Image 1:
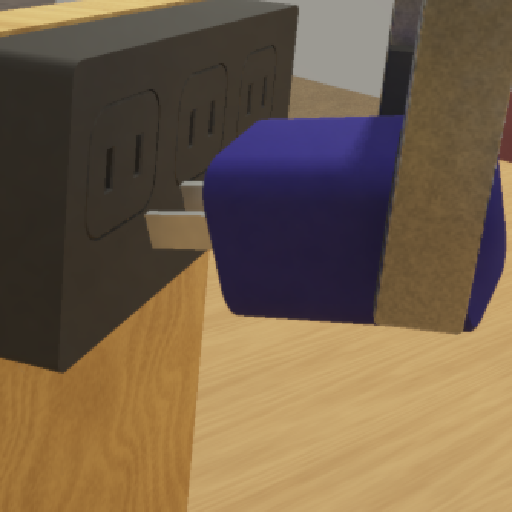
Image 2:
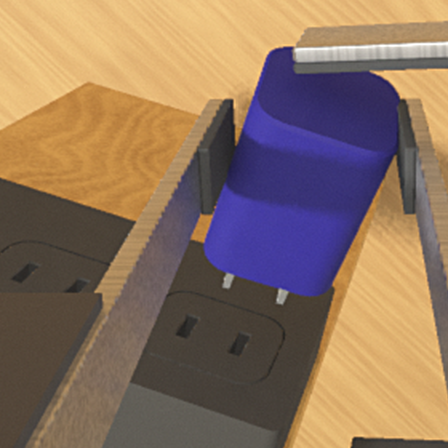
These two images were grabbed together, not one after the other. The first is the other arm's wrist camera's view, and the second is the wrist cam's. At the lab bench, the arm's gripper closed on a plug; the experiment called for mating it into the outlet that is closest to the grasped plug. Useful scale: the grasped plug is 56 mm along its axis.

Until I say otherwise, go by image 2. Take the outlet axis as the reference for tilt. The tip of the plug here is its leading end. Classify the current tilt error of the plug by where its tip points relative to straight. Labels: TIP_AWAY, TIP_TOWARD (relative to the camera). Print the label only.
TIP_AWAY

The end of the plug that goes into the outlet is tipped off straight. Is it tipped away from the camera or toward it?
away

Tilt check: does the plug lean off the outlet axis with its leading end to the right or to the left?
left

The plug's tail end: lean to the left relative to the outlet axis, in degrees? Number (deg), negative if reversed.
-6.0

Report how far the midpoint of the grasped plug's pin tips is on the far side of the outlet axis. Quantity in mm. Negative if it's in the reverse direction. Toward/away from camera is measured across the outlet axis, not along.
5.0

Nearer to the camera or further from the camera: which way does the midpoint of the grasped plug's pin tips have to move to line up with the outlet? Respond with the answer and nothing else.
nearer

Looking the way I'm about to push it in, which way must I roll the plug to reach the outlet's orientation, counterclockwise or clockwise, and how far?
Clockwise, 10.6°.
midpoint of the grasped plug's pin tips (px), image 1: [166, 213]
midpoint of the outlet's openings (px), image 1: [125, 162]
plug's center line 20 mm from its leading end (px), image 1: [268, 215]
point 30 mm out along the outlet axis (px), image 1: [280, 190]
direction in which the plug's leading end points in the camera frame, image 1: [-0.89, 0.01, 0.46]
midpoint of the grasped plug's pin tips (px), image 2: [254, 286]
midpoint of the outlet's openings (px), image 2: [213, 334]
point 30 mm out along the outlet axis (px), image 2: [237, 221]
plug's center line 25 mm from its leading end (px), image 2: [285, 210]
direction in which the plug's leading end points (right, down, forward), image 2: [-0.33, 0.79, 0.52]
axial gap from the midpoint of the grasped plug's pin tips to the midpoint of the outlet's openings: 11.2 mm
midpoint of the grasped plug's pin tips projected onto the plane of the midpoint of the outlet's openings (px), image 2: [245, 326]
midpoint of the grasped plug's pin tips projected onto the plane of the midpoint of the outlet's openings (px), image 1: [109, 202]

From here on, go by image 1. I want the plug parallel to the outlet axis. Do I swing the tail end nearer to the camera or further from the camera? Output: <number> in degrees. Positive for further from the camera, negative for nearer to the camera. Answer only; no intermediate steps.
11.9

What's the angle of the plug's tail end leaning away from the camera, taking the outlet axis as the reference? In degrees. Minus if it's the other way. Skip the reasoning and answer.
-11.9
